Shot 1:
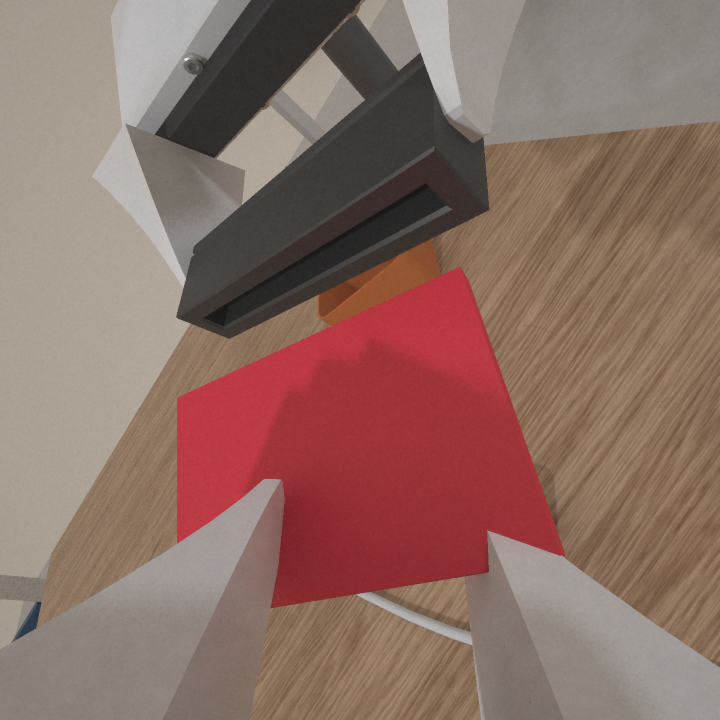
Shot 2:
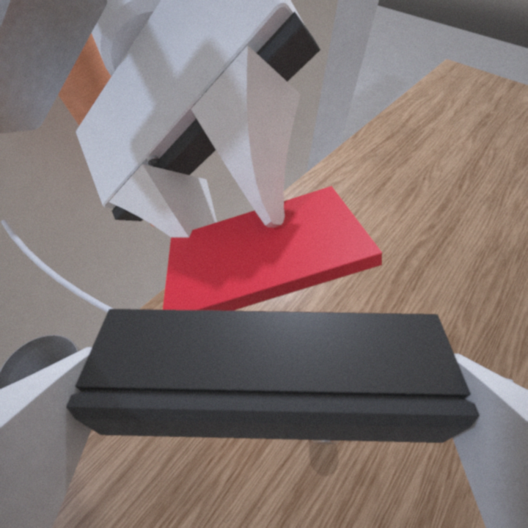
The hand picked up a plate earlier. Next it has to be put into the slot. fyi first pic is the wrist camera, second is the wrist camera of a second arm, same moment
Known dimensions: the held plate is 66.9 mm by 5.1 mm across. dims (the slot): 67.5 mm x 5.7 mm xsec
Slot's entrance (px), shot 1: [296, 277]
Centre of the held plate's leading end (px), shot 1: [304, 345]
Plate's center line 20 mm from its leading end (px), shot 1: [318, 444]
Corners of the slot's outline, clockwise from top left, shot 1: [202, 320], [425, 187], [446, 208], [223, 328]
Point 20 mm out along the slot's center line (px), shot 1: [284, 368]
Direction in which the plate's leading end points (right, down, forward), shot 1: [-0.19, -0.89, 0.41]
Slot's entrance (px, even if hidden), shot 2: [271, 327]
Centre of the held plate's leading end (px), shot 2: [272, 293]
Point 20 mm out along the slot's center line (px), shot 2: [272, 268]
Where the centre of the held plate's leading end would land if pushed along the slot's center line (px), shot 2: [272, 335]
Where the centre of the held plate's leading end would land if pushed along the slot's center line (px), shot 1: [311, 286]
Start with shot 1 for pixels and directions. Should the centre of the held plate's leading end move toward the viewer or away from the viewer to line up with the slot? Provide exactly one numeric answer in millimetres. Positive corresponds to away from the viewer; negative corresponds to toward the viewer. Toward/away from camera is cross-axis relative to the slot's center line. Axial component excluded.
-2.5
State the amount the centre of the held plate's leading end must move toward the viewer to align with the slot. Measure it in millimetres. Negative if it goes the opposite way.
2.5
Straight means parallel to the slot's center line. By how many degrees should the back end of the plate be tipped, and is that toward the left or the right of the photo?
13°, toward the left.
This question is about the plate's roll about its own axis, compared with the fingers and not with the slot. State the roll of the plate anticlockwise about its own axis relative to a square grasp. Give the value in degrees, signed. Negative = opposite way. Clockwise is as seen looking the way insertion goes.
28
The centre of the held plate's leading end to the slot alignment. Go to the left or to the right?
Left
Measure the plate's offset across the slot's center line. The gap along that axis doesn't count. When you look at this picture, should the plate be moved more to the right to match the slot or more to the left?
left
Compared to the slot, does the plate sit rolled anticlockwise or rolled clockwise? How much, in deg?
13° clockwise
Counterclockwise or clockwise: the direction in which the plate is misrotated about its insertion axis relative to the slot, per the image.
clockwise
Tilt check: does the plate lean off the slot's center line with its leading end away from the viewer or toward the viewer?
Away
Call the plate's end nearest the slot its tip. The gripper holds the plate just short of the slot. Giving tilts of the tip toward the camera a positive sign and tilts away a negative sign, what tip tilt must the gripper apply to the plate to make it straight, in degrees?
+5°
